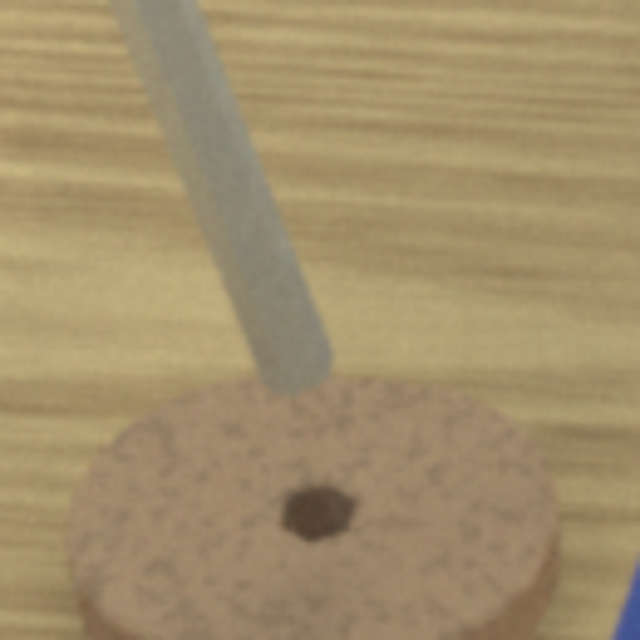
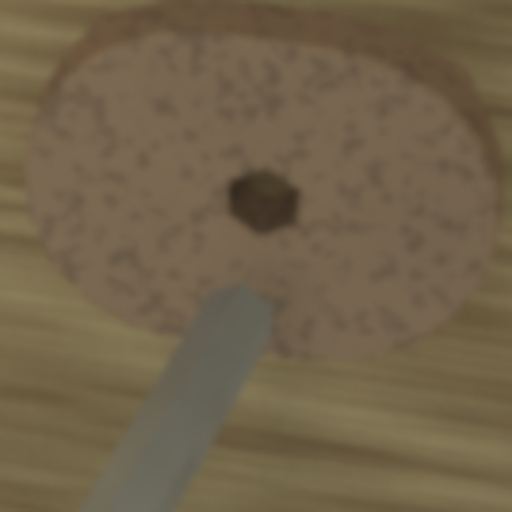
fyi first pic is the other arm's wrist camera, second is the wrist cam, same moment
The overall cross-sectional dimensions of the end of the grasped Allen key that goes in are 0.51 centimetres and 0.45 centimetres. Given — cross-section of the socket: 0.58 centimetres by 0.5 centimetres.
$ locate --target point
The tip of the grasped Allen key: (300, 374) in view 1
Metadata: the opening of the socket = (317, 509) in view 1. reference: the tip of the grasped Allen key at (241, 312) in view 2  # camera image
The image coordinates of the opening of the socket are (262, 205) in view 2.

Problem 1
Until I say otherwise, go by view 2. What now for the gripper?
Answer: Tilt the grasped Allen key's back end 11 degrees right, pivoting on its leading end. Roll it 3 degrees clockwise, as seen from its back end. Then guide it straight in.
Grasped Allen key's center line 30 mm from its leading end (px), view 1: (165, 32)
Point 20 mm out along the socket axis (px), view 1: (291, 301)
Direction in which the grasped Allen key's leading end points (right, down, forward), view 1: [0.19, 0.81, 0.56]
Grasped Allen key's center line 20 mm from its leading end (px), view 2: (142, 484)
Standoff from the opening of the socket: 1.3 cm
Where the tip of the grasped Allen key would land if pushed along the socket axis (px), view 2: (263, 205)
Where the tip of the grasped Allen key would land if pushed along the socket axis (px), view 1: (318, 509)
